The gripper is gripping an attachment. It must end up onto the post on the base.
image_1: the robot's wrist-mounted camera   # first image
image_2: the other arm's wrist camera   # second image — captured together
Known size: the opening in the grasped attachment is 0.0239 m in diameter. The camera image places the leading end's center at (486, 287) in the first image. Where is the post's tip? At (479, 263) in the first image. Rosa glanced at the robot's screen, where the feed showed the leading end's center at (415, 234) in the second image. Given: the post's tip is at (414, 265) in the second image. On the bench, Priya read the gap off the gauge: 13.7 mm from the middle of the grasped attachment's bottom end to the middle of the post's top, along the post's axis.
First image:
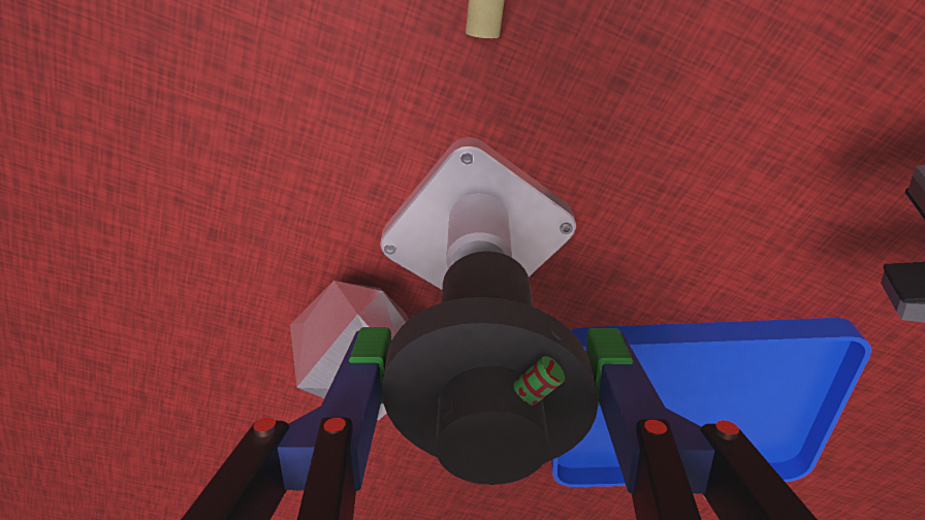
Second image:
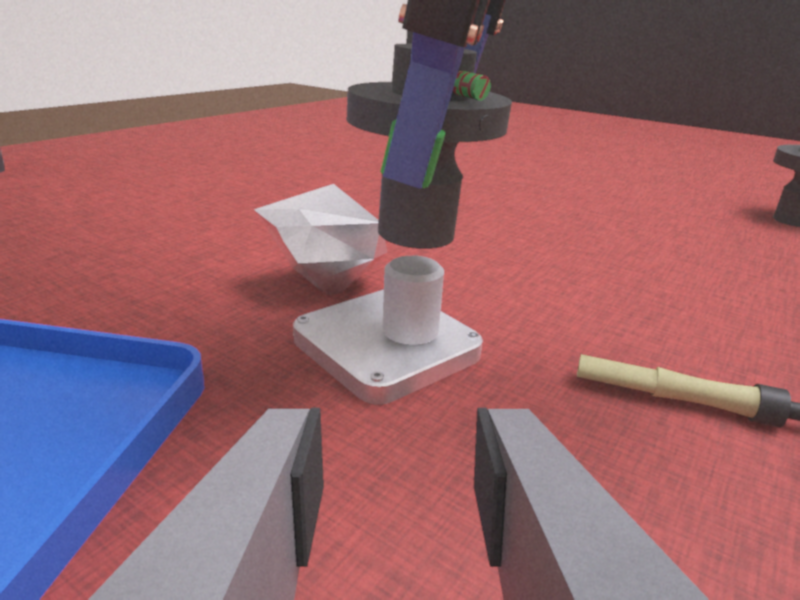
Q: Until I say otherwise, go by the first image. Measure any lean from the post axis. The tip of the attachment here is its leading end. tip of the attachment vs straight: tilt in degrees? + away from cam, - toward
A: +2°
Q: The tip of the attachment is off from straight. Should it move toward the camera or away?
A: toward
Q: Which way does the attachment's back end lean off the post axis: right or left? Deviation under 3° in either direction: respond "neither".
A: neither
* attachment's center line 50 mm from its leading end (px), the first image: (490, 401)
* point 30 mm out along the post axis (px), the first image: (480, 320)
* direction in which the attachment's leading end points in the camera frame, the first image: [0.01, -0.56, 0.83]
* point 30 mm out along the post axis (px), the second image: (419, 190)
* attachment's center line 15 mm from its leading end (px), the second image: (419, 196)
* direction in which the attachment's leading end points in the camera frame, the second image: [-0.09, 0.88, 0.47]
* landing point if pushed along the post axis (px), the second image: (413, 267)
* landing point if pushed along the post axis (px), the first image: (485, 263)
